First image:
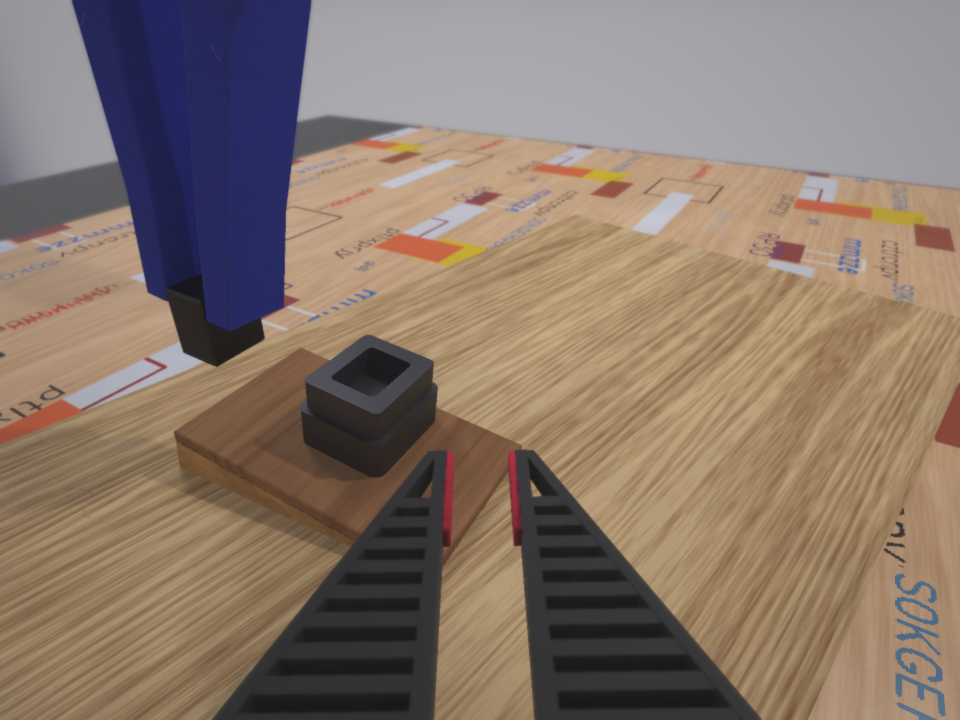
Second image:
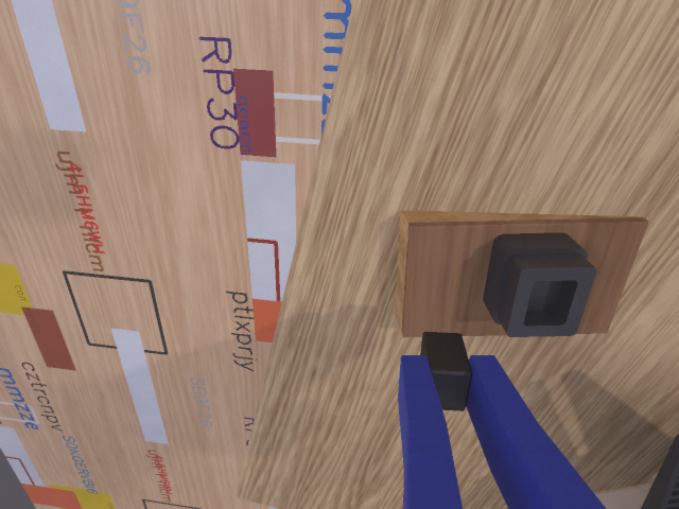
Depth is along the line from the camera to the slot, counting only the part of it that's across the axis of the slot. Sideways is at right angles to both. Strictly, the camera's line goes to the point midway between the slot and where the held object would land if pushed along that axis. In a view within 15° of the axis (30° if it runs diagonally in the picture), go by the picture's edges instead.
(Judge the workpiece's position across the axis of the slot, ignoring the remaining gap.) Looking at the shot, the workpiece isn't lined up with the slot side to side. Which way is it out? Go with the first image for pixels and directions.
Left
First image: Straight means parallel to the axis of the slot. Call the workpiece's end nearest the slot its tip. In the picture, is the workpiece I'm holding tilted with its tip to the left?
No
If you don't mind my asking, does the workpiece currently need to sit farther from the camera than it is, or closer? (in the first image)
closer
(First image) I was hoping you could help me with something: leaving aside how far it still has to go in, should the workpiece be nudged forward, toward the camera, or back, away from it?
forward
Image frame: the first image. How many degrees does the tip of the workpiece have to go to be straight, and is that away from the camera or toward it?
3°, away from the camera
